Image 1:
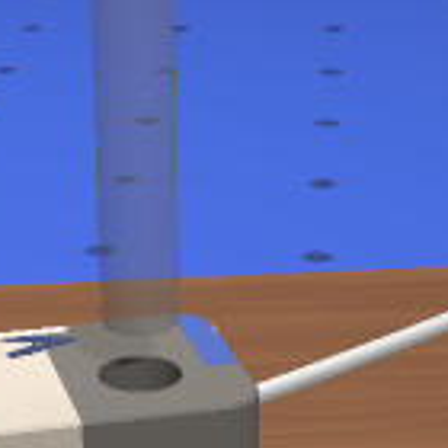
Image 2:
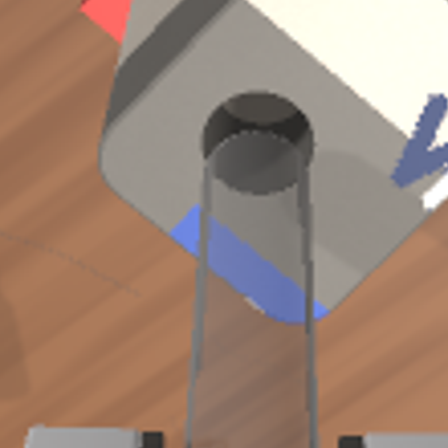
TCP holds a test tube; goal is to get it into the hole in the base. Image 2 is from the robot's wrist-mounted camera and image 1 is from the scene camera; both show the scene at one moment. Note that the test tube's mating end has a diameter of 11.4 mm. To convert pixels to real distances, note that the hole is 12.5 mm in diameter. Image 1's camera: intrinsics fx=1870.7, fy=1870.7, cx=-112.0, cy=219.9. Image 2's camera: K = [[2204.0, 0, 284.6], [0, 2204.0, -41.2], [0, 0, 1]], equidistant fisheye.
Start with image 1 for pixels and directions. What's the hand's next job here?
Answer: It's lined up and straight, so guide it straight in.
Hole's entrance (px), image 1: [139, 373]
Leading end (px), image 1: [139, 323]
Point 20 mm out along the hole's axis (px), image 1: [137, 248]
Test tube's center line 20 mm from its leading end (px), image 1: [136, 193]
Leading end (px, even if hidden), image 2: [256, 176]
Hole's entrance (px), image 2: [258, 143]
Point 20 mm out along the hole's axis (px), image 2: [253, 221]
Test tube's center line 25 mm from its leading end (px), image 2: [254, 285]
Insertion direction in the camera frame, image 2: [0.01, -0.32, 0.95]
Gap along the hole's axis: 8.1 mm
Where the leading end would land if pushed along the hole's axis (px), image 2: [258, 145]
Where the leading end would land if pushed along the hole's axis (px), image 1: [140, 373]
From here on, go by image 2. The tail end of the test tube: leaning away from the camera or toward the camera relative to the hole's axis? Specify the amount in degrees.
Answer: Away, 1°
